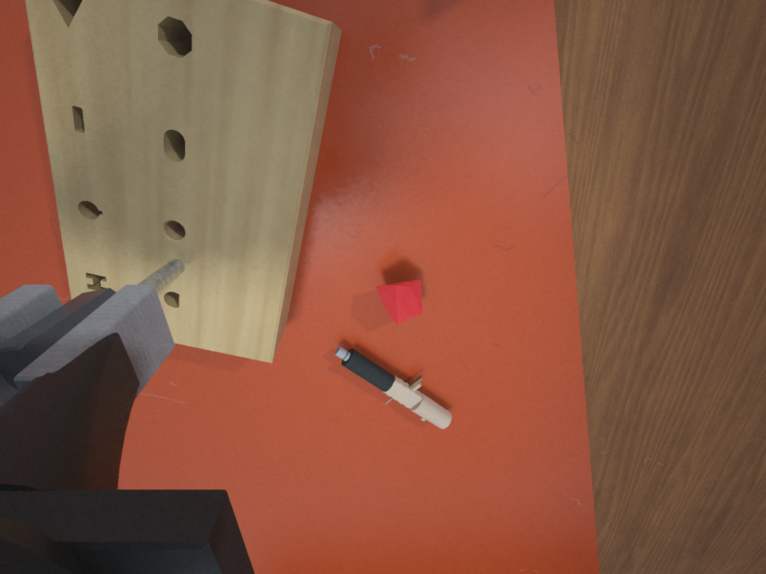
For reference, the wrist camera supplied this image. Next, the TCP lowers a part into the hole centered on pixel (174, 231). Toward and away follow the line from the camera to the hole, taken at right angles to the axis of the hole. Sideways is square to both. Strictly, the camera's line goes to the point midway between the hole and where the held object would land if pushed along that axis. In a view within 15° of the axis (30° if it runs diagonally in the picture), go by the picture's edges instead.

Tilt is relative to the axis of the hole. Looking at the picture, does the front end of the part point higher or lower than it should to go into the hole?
lower
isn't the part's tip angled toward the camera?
yes
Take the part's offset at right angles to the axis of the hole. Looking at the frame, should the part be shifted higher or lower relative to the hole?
Higher
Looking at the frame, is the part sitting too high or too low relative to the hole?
Too low
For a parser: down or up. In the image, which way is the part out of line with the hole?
down
